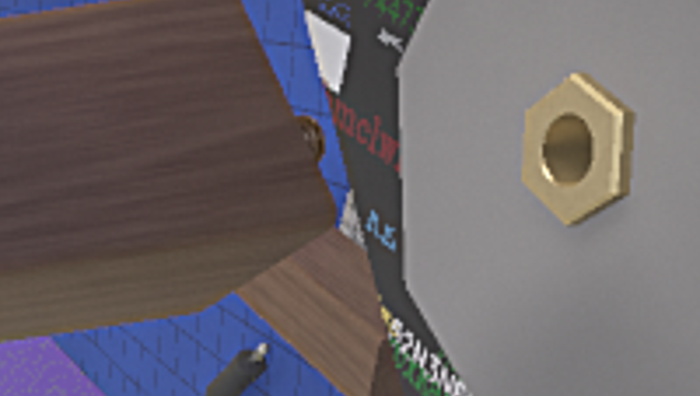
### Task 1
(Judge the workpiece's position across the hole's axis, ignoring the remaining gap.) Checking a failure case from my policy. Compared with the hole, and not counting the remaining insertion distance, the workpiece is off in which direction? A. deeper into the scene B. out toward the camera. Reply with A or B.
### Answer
A
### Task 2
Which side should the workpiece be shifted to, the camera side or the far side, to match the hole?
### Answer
The camera side, 1 mm.
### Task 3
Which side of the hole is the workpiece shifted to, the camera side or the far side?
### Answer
The far side, 1 mm.
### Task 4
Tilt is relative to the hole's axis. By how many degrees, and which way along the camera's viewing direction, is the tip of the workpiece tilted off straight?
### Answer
13° away from the camera
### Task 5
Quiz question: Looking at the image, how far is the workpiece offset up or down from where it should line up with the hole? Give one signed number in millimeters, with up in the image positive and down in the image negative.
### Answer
+2 mm
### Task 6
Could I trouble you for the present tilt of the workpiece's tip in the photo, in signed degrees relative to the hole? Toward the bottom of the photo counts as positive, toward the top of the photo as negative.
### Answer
-6°
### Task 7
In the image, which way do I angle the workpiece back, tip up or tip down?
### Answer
Tip down
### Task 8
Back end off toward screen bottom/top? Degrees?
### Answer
Toward screen bottom, 6°
